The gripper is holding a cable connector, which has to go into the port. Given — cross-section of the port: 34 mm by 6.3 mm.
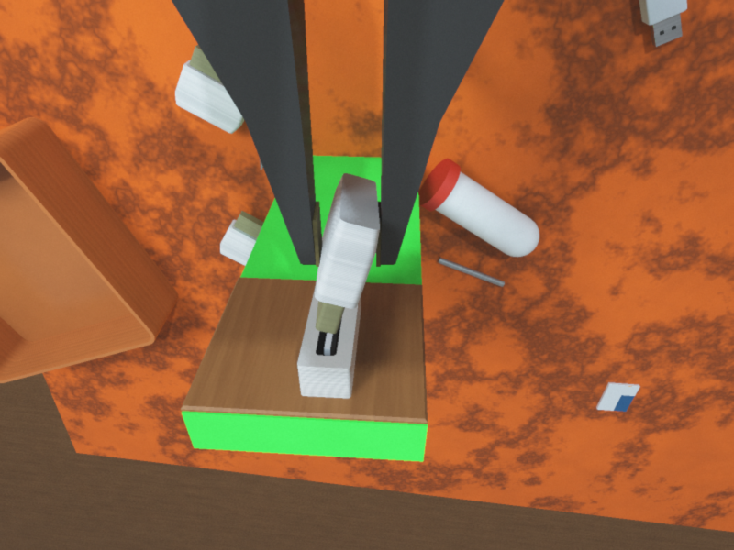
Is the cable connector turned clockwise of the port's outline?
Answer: No.
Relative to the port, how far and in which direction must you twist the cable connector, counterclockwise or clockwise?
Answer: Twist it 4° clockwise.
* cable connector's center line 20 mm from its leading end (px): (346, 241)
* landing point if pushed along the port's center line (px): (330, 326)
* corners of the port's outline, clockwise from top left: (329, 283), (347, 284), (336, 356), (314, 355)
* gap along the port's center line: 12 mm
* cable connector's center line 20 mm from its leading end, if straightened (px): (325, 242)
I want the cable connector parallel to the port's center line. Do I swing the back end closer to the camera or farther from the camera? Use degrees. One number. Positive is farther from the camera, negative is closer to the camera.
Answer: -4
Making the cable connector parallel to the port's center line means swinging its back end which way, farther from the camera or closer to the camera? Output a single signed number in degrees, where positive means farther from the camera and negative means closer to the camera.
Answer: -4
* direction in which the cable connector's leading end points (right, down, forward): [-0.29, 0.82, 0.50]
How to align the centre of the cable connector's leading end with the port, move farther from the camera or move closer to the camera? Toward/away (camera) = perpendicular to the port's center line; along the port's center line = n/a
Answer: farther
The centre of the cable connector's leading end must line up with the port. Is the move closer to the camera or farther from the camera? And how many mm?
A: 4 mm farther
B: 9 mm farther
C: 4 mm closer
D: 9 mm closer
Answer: A
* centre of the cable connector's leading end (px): (328, 297)
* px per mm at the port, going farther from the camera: 2.1
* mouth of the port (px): (332, 316)
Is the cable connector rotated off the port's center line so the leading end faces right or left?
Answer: left
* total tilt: 18°
